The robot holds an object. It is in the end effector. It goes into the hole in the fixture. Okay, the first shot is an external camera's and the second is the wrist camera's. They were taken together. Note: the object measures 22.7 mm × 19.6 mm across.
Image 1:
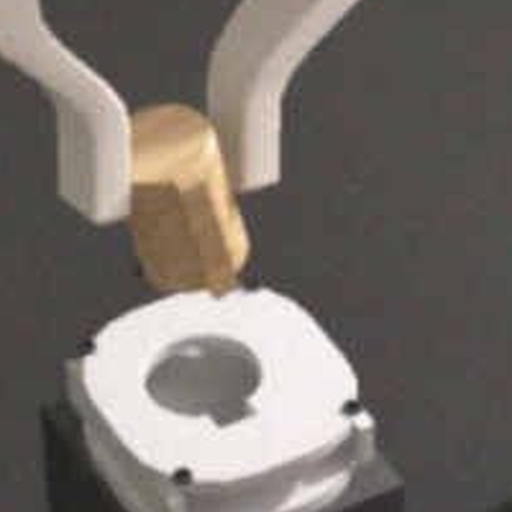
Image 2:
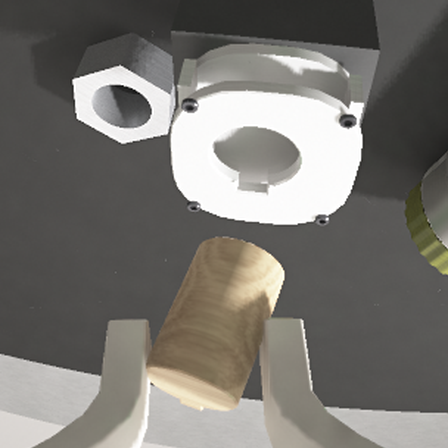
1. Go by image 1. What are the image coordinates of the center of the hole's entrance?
(201, 374)
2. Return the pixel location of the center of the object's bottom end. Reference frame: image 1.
(195, 255)
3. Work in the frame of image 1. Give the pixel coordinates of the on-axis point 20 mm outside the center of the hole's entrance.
(198, 296)
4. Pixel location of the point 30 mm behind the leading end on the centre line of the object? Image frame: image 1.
(159, 144)
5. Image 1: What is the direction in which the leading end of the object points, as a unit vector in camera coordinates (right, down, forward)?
[0.13, 0.70, 0.70]
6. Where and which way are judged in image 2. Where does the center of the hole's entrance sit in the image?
(254, 159)
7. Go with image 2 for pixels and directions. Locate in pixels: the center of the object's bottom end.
(241, 263)
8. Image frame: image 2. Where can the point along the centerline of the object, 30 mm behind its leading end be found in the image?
(189, 388)
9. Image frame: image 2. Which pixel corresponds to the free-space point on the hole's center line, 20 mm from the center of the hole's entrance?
(246, 226)
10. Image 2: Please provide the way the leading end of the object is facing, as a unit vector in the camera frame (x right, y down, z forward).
[0.37, -0.70, 0.62]
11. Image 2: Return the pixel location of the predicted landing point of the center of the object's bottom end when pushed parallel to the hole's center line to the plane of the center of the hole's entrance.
(254, 157)
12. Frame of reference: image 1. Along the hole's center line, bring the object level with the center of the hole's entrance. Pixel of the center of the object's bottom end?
(198, 373)
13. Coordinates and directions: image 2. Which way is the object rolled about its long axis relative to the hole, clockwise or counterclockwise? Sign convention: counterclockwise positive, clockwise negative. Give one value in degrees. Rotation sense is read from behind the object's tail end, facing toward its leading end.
0
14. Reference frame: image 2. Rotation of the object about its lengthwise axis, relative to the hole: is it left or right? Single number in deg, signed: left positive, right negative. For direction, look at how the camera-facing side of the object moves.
0
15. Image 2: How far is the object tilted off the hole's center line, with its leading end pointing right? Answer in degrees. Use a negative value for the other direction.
+12
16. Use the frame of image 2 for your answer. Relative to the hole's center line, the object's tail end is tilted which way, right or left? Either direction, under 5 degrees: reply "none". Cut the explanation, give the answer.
left
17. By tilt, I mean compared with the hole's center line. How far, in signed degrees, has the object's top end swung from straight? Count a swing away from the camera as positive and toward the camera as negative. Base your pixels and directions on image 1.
-6°
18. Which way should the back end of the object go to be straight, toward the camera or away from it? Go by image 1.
Away from the camera, by 6°.
